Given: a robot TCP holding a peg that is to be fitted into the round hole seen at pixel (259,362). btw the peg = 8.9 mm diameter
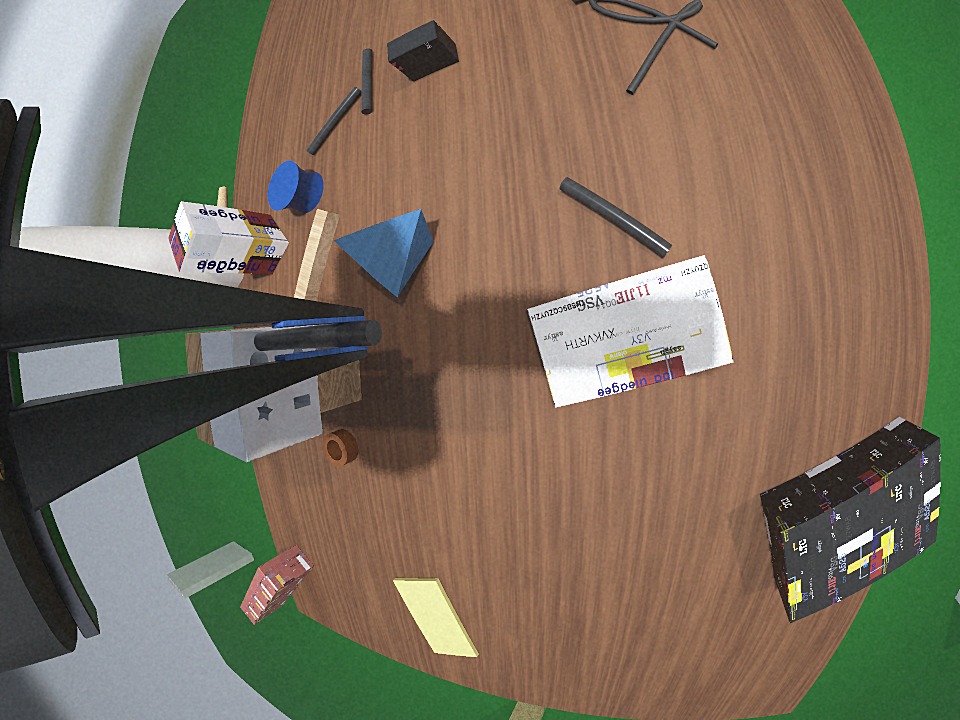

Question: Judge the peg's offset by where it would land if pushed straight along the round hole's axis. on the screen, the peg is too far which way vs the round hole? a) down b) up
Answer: b
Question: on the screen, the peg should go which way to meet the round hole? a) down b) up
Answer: a
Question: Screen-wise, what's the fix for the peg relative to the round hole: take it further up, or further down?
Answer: Take it further down on the screen.
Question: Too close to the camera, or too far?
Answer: Too close.
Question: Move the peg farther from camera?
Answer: Yes
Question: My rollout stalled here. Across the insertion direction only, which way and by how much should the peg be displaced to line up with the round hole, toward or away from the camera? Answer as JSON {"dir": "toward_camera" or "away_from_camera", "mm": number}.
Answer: {"dir": "away_from_camera", "mm": 2.0}
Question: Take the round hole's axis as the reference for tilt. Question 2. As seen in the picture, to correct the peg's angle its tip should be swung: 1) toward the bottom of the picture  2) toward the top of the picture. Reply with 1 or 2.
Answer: 2
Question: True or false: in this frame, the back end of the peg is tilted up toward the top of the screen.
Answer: True
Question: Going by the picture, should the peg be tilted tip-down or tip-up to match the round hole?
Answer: tip-up
